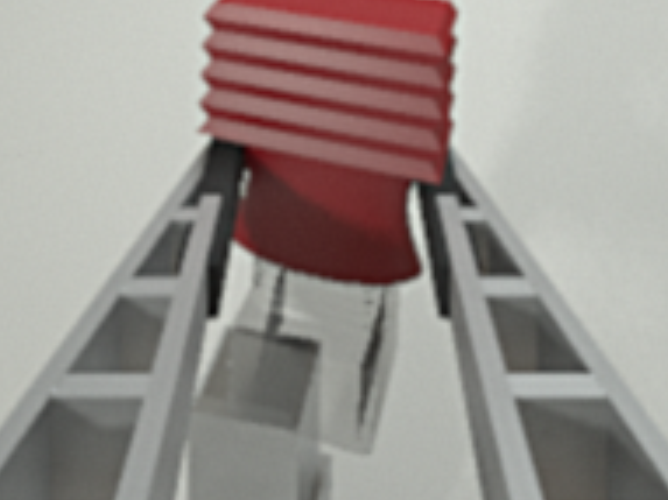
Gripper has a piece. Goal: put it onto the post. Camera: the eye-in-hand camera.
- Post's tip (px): (258, 365)
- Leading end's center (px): (317, 375)
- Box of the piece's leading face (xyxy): [223, 307, 399, 460]
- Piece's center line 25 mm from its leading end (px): (323, 243)
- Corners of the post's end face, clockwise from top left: (229, 325), (311, 338), (290, 411), (199, 395)
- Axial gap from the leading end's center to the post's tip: 1 mm
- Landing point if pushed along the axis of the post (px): (317, 380)
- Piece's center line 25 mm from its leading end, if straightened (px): (318, 242)

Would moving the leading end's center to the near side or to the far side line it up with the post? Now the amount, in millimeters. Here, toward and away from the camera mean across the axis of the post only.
Far side, 4 mm

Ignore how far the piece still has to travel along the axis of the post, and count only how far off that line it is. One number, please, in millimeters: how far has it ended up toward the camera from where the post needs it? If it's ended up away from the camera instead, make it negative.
+4 mm

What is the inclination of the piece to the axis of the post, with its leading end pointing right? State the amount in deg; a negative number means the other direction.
-2

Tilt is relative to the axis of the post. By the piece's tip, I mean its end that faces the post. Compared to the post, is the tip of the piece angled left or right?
Left.

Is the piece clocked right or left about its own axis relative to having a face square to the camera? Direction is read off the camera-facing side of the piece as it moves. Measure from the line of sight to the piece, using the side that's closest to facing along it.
Left

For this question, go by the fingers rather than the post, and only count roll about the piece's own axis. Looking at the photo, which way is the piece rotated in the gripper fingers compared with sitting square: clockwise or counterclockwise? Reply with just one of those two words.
clockwise

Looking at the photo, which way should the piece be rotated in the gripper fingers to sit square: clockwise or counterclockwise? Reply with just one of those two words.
counterclockwise

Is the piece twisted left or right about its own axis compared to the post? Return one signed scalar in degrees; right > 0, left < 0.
-5

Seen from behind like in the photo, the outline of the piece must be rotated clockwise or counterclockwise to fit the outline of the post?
counterclockwise

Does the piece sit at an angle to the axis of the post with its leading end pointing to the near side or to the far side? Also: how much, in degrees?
Far side, 1 degree

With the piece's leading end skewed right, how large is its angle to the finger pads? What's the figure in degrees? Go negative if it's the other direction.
-3
